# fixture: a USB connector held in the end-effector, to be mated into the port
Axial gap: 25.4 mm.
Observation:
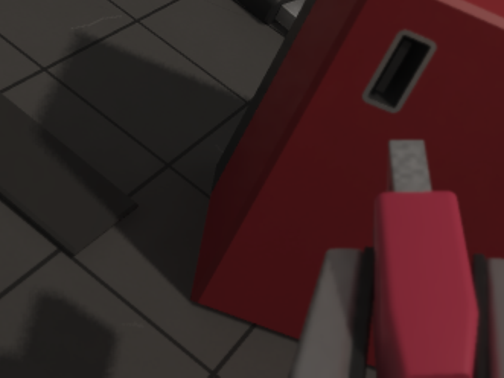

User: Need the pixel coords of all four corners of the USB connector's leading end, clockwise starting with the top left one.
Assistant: (388, 139), (423, 138), (419, 214), (385, 215)
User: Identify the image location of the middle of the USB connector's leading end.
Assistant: (404, 177)
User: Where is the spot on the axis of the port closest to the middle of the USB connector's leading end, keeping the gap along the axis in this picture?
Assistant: (405, 182)
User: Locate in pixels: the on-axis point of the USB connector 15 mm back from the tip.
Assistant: (414, 264)
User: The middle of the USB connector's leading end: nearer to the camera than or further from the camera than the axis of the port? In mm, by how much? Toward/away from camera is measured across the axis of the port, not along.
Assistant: Nearer, 1 mm
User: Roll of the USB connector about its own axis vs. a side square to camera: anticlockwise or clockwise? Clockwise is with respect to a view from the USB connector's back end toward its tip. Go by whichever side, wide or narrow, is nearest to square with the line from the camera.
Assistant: Clockwise
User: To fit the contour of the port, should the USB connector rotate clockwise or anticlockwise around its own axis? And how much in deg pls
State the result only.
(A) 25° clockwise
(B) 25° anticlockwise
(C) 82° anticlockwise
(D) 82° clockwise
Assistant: A
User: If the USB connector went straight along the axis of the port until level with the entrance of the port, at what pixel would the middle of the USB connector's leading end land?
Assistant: (397, 67)
